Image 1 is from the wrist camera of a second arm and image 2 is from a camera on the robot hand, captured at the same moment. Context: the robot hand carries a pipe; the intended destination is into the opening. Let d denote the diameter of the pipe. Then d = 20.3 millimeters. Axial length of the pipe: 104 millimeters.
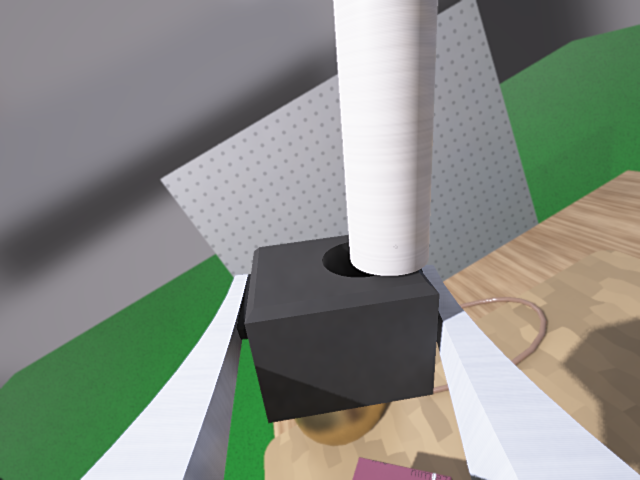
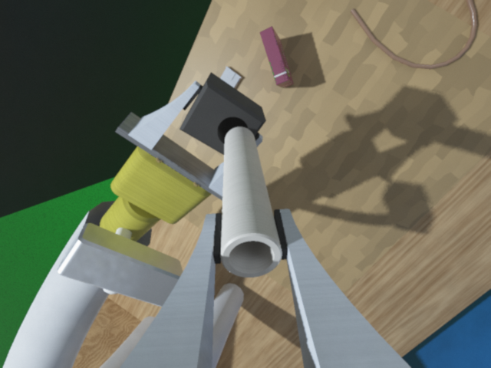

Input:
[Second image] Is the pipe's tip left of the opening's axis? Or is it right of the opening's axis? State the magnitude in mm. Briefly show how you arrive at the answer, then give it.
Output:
Tip at (239, 141), opening at (233, 132)
Gap along the axis ≈ 0.5 mm
Pushed straight in, it lands at (239, 141)
Its miss has a component of 6.7 px right
Scale that way ≈ 1.5 px/mm
Offset = 6.7 / 1.5 = 4.5 mm
=> right, 4.5 mm
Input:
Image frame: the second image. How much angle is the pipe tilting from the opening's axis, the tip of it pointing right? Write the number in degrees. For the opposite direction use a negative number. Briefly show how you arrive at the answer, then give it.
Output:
Tip at (239, 141)
50 mm back along its center line: (243, 177)
If it were straight, that would be at (241, 179)
The difference has a component of 2.3 px right
At about 1.97 px/mm, that's 2.3 / 1.97 = 1.2 mm
Its rear end leans asin(1.2 / 50) = 1° that way, so its tip points left
=> -1
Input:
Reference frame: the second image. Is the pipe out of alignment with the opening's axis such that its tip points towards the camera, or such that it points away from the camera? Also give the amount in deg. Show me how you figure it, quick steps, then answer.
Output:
If it were straight, the pipe would be seen about 23° from end-on
It's seen about 21° from end-on
Its rear end leans 23 - 21 = 2° towards the camera, so its tip points away from the camera
=> away, 2 degrees
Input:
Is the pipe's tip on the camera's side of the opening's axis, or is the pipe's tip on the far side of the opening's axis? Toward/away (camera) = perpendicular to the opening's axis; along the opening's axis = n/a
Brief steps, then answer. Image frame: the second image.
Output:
The second image: tip at (239, 141), opening at (233, 132)
The first image: tip at (388, 256), opening at (360, 257)
Let g be the gap along the axis, d the offset away from the second image's camera, and s the offset to the right in the second image
s ≈ 4.4 mm
In the second image it looks 5.9 mm out along the axis: 0.35 g + 0.93 d - 0.03 s = 5.9
In the first image it looks -0.2 mm out along the axis: 0.88 g - 0.34 d + 0.34 s = -0.2
Solving: g = 0.5 mm, d = 6.3 mm
=> far side
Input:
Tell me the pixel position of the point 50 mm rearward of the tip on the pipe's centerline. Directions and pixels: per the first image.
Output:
(385, 41)
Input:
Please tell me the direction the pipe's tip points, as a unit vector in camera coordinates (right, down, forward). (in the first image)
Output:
[0.09, 0.92, 0.39]
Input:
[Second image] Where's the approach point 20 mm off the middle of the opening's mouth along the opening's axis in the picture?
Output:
(232, 144)
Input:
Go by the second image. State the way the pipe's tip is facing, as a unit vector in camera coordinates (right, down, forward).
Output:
[-0.06, -0.51, 0.86]
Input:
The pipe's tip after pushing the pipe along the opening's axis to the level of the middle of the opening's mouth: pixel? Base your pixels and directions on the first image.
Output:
(388, 258)
